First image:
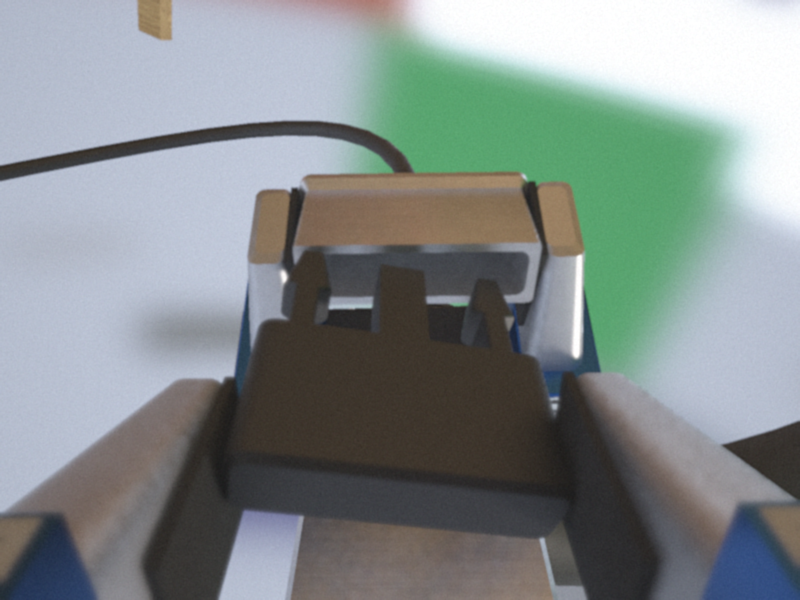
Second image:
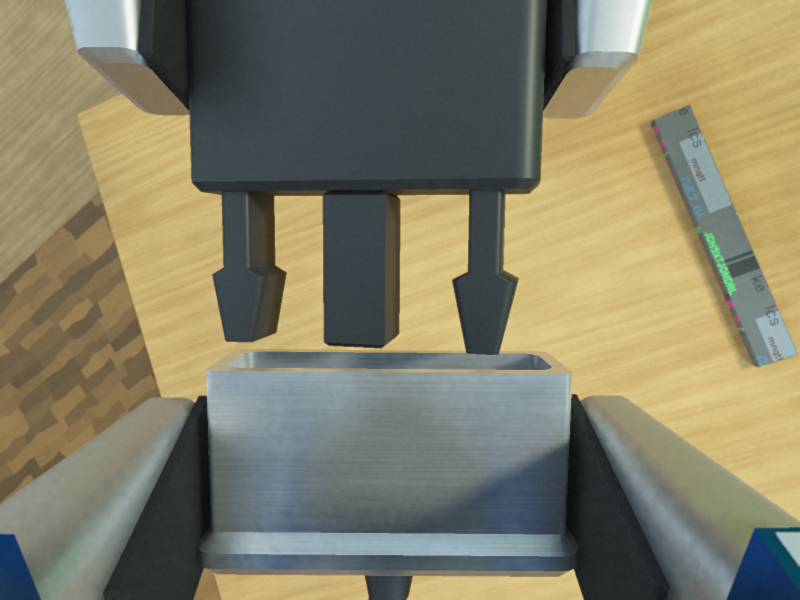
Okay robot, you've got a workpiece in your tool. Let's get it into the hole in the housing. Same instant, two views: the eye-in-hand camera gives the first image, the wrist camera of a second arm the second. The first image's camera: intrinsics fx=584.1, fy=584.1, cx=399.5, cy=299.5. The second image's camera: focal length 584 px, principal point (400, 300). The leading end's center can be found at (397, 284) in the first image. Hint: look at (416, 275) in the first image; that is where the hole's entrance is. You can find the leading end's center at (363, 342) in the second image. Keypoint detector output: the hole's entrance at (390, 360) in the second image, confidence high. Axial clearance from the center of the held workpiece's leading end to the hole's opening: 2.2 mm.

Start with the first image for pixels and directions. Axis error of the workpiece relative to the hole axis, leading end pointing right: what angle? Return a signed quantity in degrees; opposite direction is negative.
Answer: 0

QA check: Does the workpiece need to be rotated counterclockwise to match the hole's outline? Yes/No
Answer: Yes

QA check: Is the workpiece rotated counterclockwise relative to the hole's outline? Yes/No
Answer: No

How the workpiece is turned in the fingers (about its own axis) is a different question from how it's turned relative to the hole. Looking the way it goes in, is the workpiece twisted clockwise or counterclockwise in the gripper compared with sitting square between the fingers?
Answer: It's twisted clockwise in the gripper.

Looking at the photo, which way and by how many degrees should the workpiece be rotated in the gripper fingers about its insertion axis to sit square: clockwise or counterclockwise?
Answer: counterclockwise, 12°

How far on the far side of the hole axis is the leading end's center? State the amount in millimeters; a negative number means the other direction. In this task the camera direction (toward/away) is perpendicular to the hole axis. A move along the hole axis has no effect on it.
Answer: 0.1

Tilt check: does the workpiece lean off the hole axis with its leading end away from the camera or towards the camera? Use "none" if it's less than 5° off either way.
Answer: none
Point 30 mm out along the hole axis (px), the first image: (424, 413)
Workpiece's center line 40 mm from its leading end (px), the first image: (400, 498)
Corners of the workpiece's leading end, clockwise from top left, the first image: (302, 249), (498, 280), (484, 316), (298, 287)
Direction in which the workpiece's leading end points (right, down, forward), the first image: [-0.01, -0.63, 0.77]
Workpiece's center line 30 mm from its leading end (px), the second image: (363, 84)
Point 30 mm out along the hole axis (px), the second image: (391, 104)
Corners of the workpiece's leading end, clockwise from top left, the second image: (222, 341), (252, 331), (501, 342), (498, 355)
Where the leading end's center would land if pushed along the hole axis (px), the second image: (363, 360)
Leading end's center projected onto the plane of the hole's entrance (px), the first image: (397, 276)
